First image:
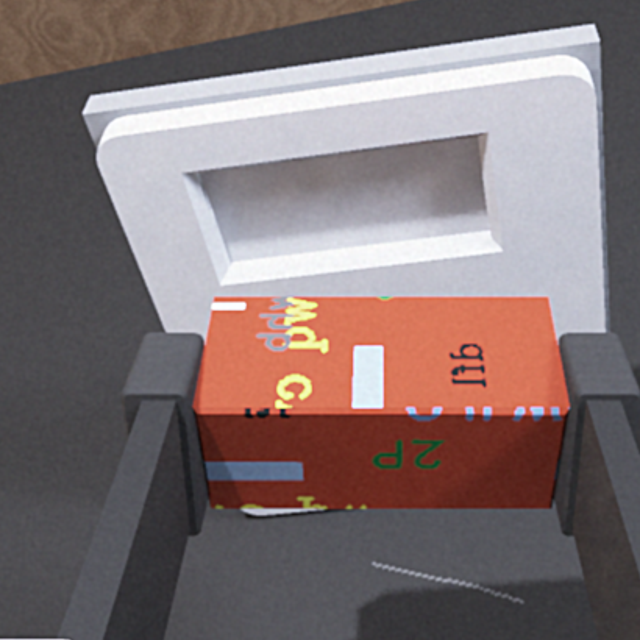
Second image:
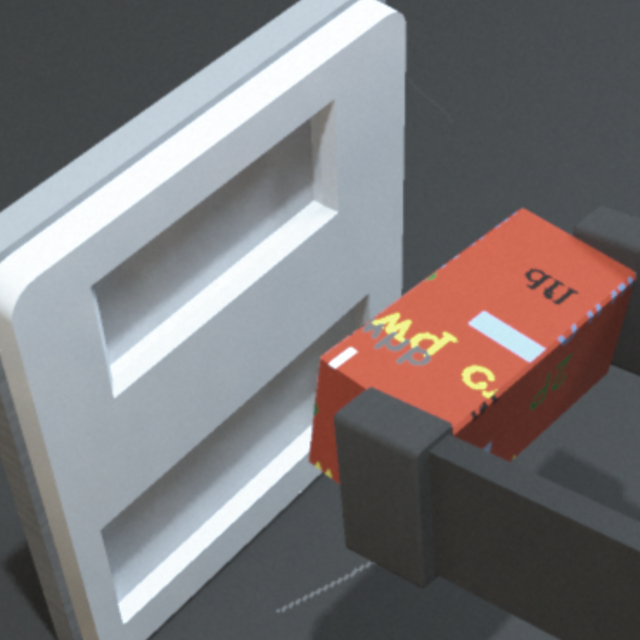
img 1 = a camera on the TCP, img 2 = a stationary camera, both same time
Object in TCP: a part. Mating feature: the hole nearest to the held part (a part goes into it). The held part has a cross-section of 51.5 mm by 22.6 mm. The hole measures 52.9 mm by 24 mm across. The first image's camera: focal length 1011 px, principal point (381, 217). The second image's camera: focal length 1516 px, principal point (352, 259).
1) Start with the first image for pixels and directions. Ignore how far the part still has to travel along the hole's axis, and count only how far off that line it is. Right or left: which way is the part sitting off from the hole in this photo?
right

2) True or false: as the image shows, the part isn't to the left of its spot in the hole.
True

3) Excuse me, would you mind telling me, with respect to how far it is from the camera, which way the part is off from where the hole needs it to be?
Too near the camera

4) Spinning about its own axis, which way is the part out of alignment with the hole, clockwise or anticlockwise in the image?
It's out clockwise.

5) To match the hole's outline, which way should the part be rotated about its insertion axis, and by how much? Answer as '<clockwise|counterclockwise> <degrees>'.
counterclockwise 9
